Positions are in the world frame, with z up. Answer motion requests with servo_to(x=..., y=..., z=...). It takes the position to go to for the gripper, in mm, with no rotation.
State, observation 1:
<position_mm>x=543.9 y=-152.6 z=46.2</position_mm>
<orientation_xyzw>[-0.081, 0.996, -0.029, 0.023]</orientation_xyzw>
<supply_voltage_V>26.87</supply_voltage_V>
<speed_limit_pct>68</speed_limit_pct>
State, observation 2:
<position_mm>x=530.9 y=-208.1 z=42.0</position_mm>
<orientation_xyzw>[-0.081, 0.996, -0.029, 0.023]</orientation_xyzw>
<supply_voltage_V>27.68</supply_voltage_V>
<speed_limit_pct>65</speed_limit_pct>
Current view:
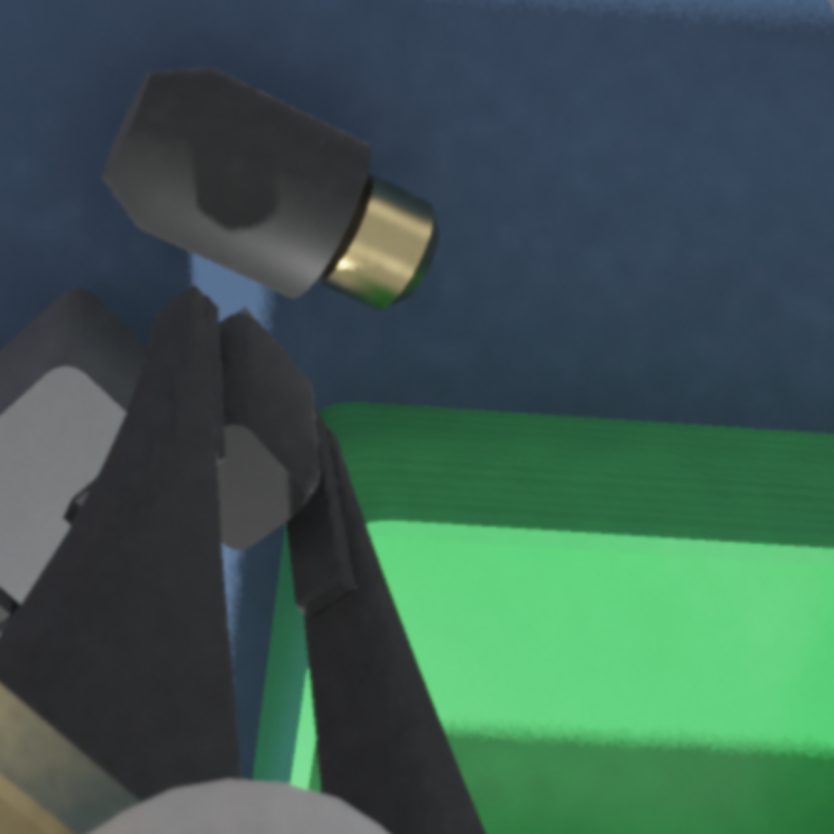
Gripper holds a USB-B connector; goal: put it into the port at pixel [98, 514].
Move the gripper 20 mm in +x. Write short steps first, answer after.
Now at x=530.9 y=-208.1 z=42.0
Move by x=20.0 y=0.0 z=0.0
x: 530.9 + 20.0 = 550.9
y: -208.1 + 0.0 = -208.1
z: 42.0 + 0.0 = 42.0
So: servo_to(x=550.9, y=-208.1, z=42.0)
